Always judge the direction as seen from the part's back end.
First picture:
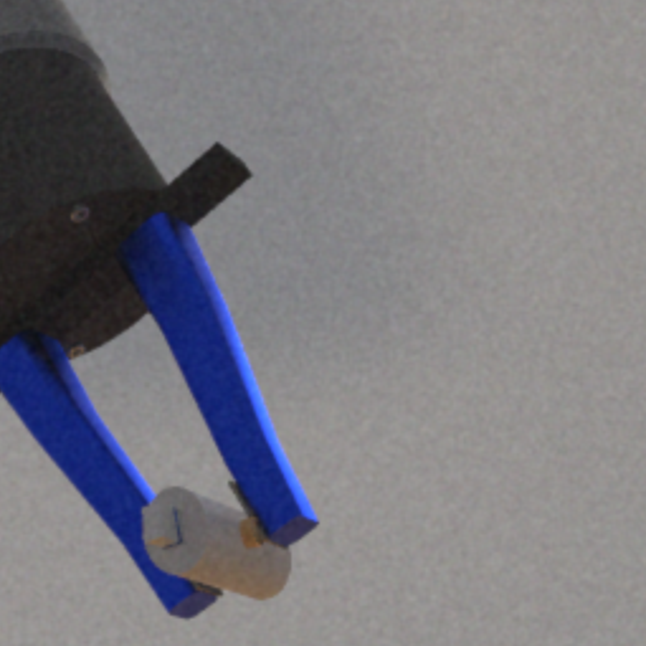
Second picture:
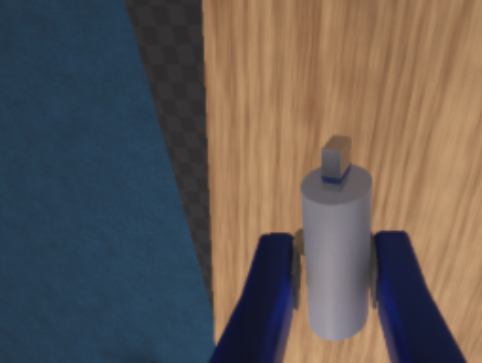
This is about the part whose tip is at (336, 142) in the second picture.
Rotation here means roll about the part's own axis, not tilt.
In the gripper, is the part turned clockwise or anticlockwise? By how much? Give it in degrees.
Anticlockwise, 19 degrees

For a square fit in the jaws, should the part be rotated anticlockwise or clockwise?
Clockwise
